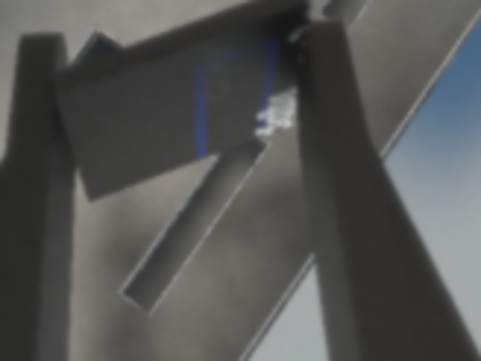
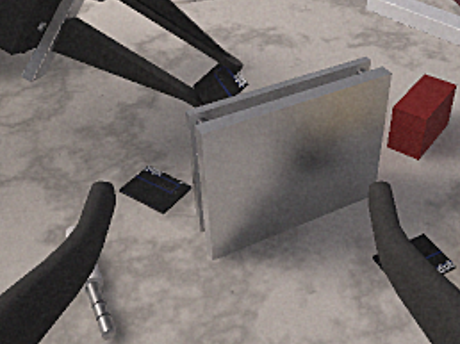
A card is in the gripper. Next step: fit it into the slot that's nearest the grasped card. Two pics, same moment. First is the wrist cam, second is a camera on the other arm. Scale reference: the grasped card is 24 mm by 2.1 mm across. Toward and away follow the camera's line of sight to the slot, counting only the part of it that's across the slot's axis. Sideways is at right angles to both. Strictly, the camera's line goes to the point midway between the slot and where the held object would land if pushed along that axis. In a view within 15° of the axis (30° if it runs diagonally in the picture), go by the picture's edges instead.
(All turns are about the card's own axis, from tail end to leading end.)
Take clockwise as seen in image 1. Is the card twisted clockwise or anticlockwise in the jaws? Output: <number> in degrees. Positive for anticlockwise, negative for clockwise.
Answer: 19.1

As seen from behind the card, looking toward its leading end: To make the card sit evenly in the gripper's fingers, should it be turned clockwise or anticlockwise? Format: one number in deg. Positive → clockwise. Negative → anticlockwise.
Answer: 19.1
